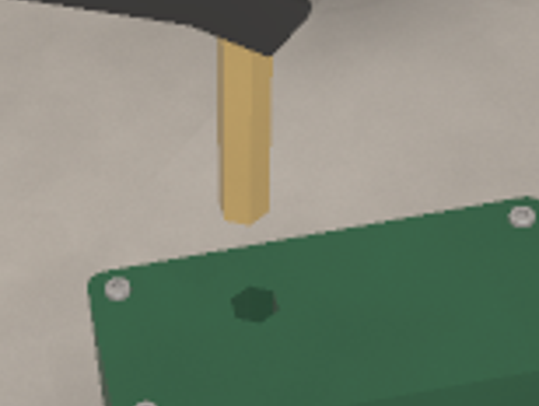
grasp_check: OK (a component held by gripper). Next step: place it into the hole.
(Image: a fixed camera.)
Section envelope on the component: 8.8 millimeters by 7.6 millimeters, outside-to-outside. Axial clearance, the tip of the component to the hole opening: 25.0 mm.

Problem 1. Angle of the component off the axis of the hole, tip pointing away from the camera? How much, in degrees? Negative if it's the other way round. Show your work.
Tip at [243, 208]
30 mm back along its center line: [244, 79]
If it were straight, that would be at [240, 70]
The difference has a component of 7.9 px towards the camera
At about 4.4 px/mm, that's 7.9 / 4.4 = 1.8 mm
Its rear end leans asin(1.8 / 30) = 3° that way, so its tip points away from the camera
Answer: 3
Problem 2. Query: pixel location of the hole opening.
[254, 304]
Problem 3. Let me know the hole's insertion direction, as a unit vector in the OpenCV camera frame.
[0.08, 0.56, 0.83]
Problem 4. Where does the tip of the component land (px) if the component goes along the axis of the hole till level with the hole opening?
[245, 306]
